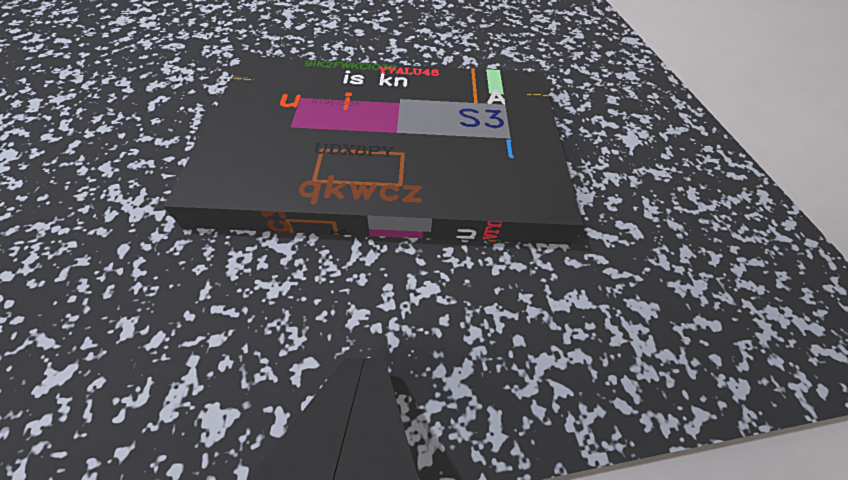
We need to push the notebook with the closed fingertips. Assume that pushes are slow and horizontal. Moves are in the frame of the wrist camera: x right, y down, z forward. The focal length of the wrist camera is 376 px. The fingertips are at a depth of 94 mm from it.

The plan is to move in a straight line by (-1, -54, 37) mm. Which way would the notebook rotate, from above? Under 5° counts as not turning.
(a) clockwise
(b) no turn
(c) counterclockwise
b
